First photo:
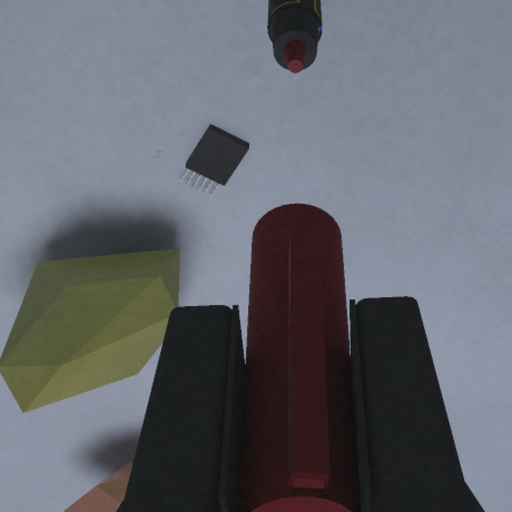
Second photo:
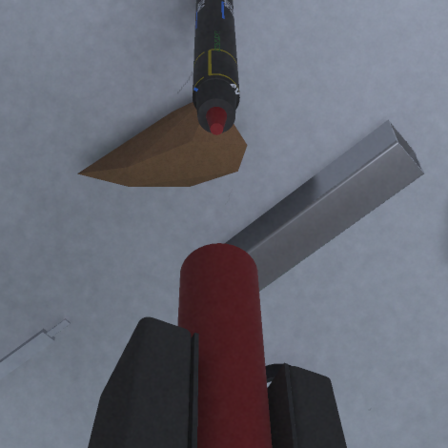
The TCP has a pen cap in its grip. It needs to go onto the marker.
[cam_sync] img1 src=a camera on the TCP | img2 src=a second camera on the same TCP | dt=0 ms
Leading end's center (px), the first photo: (297, 238)
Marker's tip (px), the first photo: (295, 66)
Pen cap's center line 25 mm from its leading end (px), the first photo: (298, 343)
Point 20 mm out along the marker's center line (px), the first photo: (295, 112)
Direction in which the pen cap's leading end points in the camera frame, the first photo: [-0.06, -0.60, 0.80]
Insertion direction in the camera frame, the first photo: [-0.06, -0.60, 0.80]
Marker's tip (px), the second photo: (216, 129)
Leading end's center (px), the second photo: (219, 274)
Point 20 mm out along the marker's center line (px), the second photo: (217, 167)
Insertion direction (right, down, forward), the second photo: [-0.06, -0.60, 0.80]
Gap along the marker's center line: 62.1 mm
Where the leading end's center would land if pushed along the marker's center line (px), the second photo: (216, 129)
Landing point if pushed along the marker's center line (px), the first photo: (295, 66)
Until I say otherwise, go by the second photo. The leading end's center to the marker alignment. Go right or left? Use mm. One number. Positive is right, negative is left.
0.0
